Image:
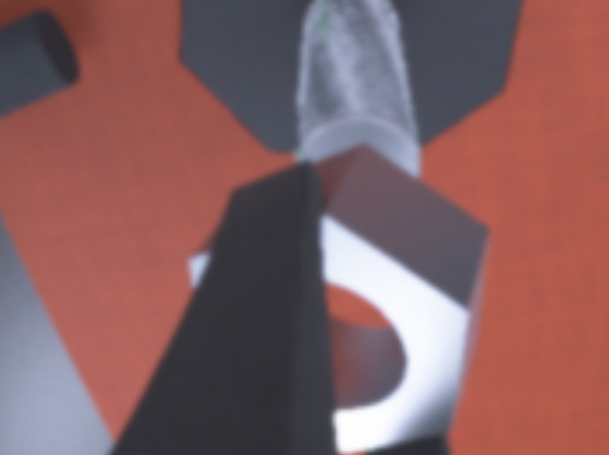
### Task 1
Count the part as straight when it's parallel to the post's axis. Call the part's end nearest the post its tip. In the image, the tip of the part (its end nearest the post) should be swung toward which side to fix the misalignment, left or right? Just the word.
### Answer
left
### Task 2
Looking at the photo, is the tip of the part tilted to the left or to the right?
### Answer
To the right.
